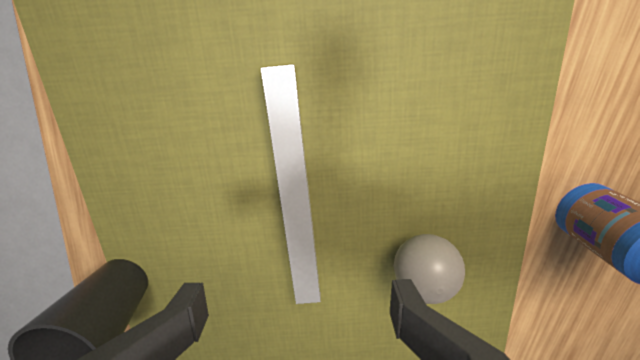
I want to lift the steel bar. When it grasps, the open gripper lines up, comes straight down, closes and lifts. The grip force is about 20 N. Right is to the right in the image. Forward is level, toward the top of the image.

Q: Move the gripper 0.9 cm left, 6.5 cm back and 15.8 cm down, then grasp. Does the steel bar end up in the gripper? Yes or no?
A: No

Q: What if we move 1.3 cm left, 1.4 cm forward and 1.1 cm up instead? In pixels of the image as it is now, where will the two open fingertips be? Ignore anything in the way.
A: (159, 290) and (364, 287)

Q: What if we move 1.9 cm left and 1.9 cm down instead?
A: (179, 272) and (343, 269)

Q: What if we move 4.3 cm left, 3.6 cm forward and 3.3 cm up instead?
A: (14, 282) and (281, 278)

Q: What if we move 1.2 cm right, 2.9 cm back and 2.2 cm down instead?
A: (248, 312) and (399, 309)

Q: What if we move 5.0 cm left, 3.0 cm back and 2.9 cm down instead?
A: (139, 304) and (285, 302)

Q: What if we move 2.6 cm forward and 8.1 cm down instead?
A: (241, 177) and (367, 176)

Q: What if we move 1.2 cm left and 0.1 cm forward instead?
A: (179, 297) and (364, 294)

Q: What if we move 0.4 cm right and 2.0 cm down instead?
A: (228, 270) and (390, 267)
